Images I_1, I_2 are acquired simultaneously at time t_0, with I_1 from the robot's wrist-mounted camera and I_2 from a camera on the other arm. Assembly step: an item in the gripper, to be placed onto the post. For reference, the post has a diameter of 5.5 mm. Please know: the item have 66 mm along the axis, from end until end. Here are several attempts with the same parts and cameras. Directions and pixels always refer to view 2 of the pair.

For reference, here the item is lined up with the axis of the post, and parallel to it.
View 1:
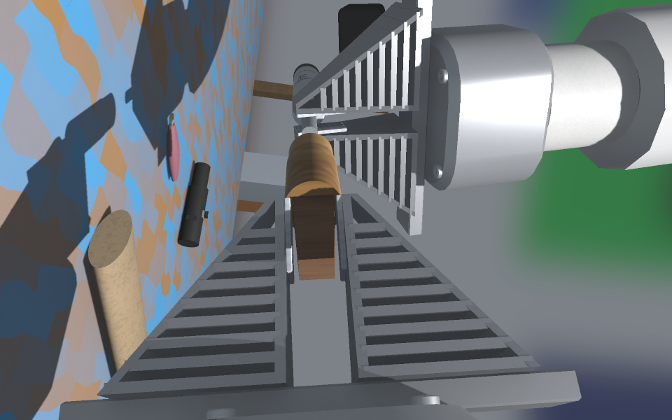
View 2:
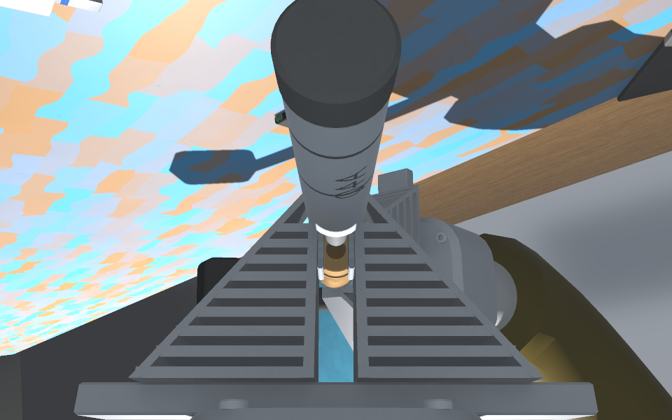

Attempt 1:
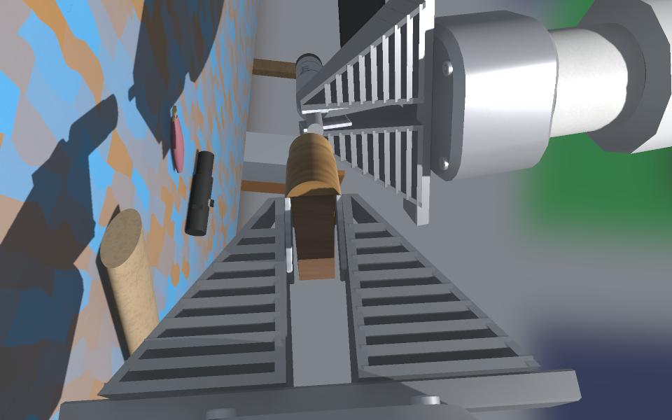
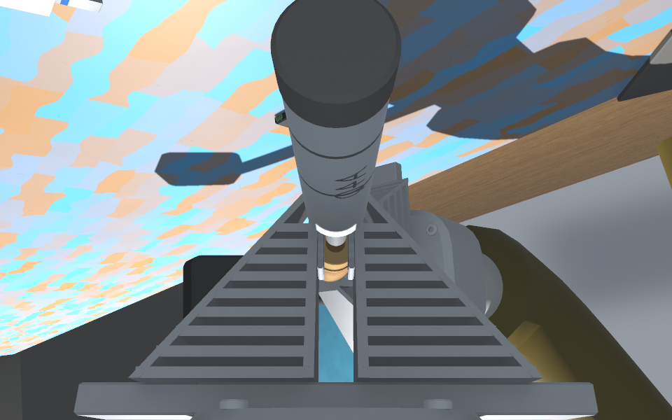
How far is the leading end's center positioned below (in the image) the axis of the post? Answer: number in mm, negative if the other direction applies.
-2.1
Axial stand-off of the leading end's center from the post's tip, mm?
19.7 mm

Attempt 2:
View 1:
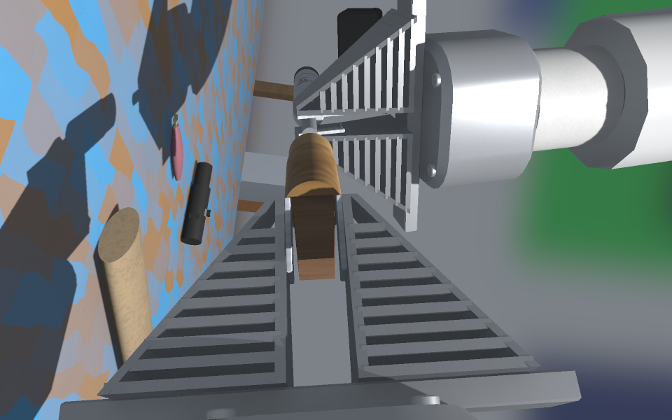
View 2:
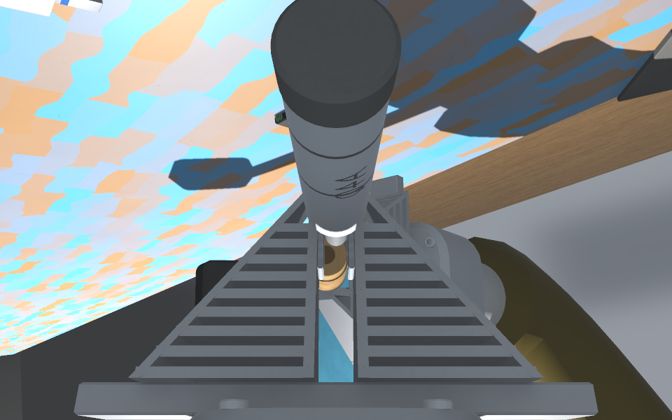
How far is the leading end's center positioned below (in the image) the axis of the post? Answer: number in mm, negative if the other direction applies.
0.0
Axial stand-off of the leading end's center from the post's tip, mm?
28.2 mm

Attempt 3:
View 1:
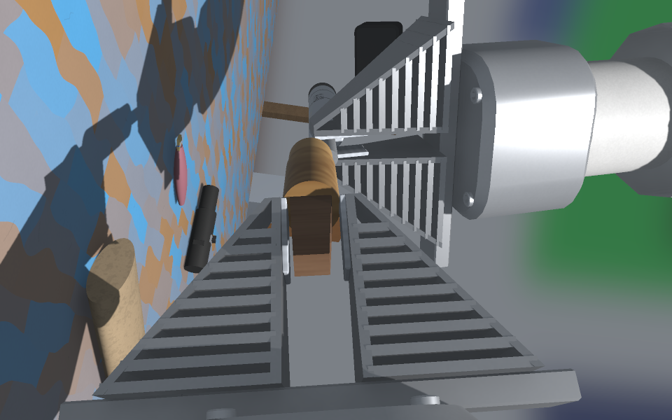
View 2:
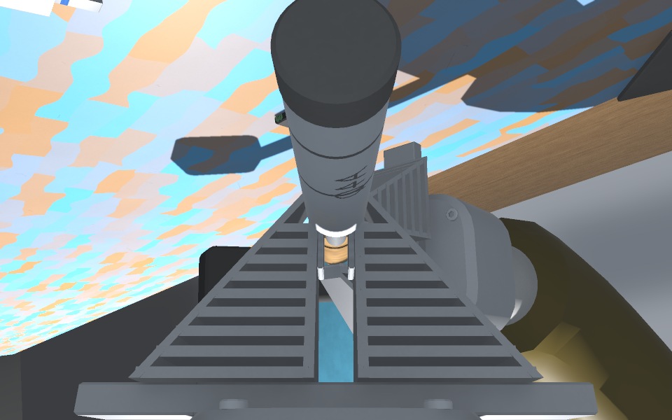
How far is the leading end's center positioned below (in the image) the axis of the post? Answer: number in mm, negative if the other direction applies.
-5.6
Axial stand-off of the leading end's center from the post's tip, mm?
0.2 mm

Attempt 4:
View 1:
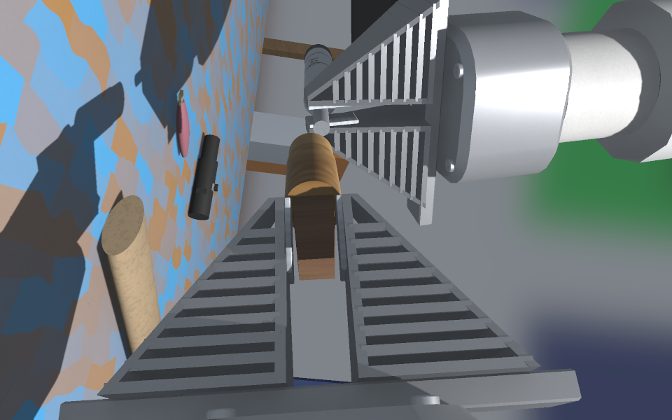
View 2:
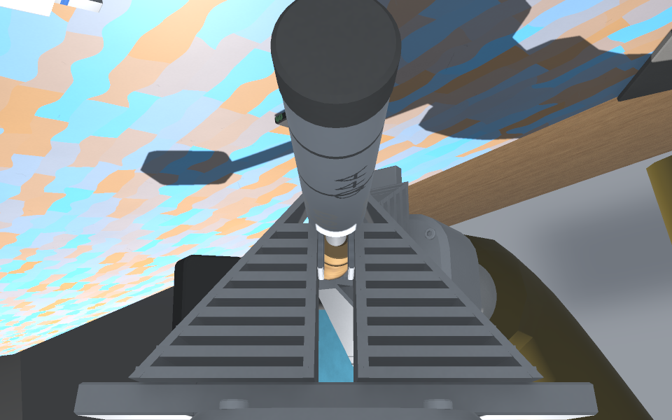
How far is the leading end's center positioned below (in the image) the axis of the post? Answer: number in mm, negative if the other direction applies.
-3.7
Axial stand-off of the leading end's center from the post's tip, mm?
18.2 mm
